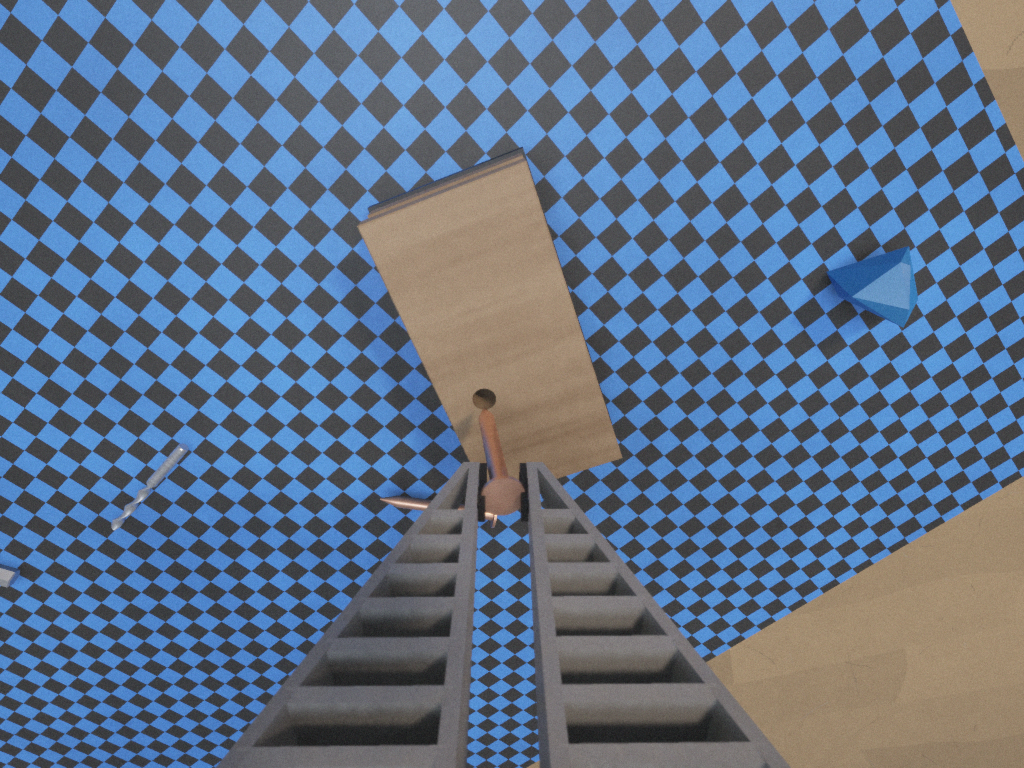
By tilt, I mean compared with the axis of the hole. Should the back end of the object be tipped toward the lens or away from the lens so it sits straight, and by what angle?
Away from the lens, 2.8°

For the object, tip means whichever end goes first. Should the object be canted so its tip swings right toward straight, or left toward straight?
Right

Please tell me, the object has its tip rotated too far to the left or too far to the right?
Too far to the left.

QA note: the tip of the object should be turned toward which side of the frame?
Right
